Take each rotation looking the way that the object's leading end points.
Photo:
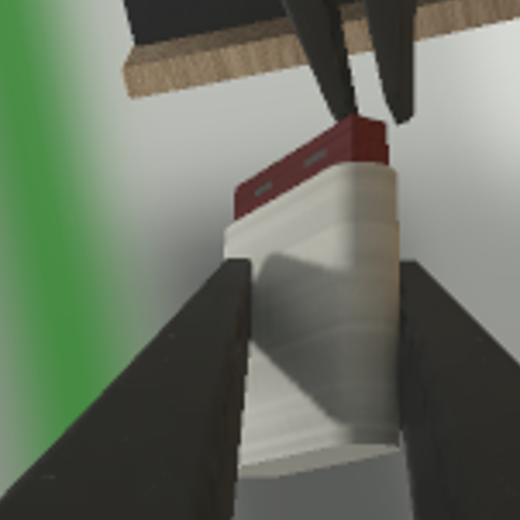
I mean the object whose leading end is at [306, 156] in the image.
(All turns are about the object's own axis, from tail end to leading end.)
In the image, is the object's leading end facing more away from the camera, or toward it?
Away
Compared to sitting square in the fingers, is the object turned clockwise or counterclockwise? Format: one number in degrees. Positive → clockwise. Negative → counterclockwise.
31
